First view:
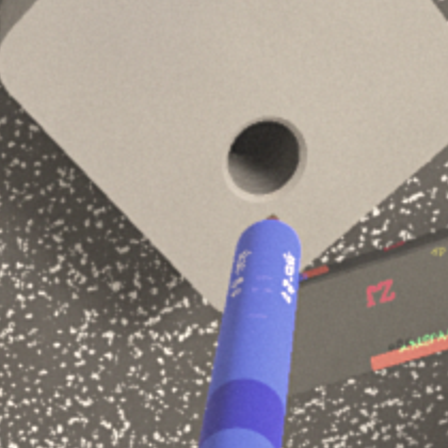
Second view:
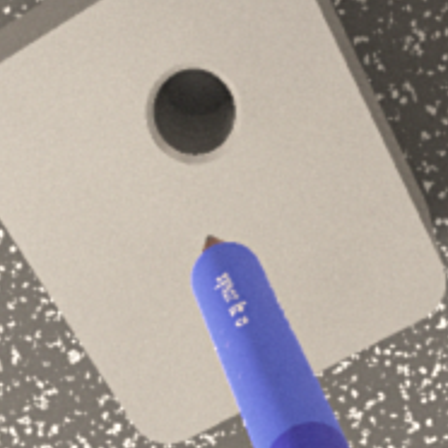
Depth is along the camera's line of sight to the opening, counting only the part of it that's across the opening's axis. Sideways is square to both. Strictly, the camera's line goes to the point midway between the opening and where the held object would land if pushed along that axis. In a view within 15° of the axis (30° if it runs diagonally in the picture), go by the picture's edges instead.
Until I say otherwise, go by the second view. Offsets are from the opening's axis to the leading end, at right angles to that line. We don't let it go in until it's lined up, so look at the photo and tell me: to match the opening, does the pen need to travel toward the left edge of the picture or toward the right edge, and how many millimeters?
Toward the left edge, 3.4 mm
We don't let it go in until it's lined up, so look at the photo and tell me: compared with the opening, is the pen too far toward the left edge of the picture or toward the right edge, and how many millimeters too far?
Toward the right edge, 3.4 mm
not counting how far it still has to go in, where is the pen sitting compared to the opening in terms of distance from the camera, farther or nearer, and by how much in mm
farther, 5.0 mm
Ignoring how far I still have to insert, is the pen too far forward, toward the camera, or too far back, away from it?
It's too far back.
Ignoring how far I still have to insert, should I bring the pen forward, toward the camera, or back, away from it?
I should bring it forward.
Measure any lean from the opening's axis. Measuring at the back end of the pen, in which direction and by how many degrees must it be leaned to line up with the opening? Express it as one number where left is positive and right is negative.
+11.0°
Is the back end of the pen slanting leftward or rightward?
It slants rightward.
